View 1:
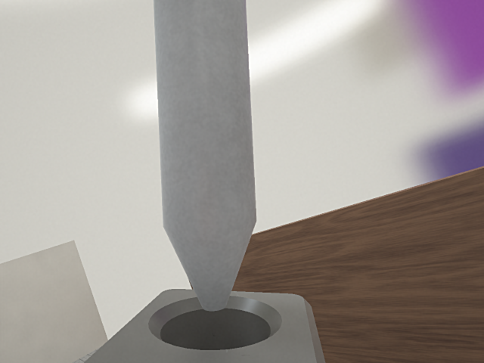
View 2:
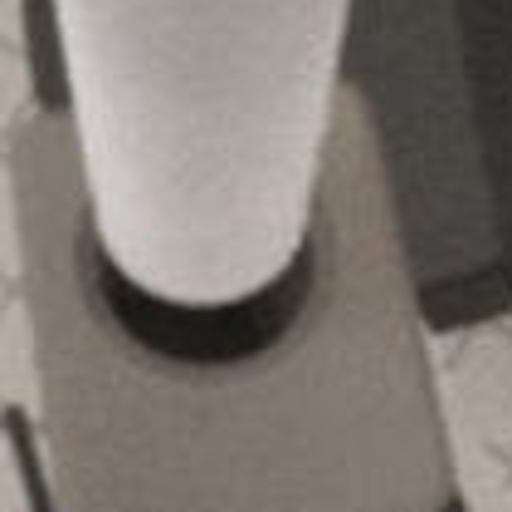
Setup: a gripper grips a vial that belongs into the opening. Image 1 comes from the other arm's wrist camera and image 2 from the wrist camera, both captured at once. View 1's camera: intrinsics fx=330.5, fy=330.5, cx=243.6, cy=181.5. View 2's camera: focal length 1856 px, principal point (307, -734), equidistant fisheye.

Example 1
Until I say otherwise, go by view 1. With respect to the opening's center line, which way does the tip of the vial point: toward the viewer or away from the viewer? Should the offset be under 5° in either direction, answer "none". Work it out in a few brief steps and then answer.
If it were straight, the vial would be seen about 70° from end-on
It's seen about 71° from end-on
Its back end leans 71 - 70 = 1° away from the viewer, so its tip points toward the viewer
So: none
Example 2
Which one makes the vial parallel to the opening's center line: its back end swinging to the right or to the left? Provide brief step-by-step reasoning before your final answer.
Tip at (214, 306)
50 mm back along its center line: (202, 39)
If it were straight, that would be at (216, 37)
The difference has a component of 14.8 px to the left
At about 5.37 px/mm, that's 14.8 / 5.37 = 2.8 mm
Its back end leans asin(2.8 / 50) = 3° that way, so its tip points to the right
So: right
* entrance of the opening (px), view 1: (216, 317)
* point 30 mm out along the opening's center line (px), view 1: (217, 153)
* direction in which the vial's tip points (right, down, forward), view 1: [0.05, 1.00, -0.02]
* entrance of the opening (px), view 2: (206, 257)
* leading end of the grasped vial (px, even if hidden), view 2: (201, 247)
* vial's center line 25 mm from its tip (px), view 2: (201, 172)
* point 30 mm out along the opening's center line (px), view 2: (231, 167)
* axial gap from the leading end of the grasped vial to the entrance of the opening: 1.7 mm
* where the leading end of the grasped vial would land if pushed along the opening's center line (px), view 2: (199, 252)
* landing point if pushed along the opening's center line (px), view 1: (214, 315)
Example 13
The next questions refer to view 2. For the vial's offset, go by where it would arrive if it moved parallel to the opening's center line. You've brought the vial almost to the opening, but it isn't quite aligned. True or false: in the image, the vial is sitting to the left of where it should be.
True
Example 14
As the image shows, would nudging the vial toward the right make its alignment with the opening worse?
No
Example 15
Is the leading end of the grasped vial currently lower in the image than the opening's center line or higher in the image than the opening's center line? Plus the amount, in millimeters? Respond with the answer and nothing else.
0.5 mm higher
